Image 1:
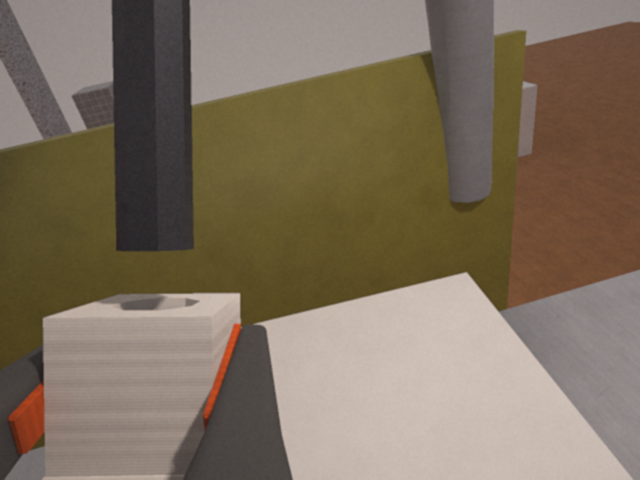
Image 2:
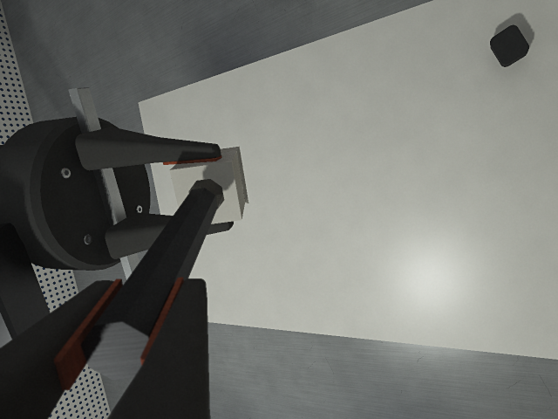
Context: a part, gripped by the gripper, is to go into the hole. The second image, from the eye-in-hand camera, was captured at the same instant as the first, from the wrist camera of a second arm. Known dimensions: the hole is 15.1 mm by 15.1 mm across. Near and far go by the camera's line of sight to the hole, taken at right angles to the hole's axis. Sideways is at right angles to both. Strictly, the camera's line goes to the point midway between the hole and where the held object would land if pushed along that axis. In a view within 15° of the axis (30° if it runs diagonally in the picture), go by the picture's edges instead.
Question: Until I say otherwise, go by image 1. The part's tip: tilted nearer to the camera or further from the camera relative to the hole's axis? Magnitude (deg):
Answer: 0°
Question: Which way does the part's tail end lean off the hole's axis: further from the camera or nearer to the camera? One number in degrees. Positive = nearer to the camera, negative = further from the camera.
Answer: 0
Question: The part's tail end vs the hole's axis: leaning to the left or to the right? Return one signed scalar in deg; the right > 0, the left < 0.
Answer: 0
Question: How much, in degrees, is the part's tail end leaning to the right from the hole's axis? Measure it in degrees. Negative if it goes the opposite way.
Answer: 0
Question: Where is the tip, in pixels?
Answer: (156, 249)
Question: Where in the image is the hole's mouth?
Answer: (158, 303)
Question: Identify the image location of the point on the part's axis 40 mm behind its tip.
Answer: (152, 44)
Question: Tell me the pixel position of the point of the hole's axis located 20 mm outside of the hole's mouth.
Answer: (157, 202)
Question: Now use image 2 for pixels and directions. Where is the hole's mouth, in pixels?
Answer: (206, 195)
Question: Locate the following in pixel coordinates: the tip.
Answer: (201, 203)
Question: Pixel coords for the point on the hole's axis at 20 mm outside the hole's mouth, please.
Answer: (198, 210)
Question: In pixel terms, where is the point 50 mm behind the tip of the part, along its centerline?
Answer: (171, 256)
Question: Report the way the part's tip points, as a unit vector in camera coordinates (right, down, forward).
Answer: [-0.02, -0.33, 0.94]
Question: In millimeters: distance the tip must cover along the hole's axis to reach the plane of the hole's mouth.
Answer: 11 mm
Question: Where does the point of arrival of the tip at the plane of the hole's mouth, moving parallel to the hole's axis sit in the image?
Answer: (205, 195)
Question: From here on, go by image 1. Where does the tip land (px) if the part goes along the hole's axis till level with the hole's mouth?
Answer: (156, 304)
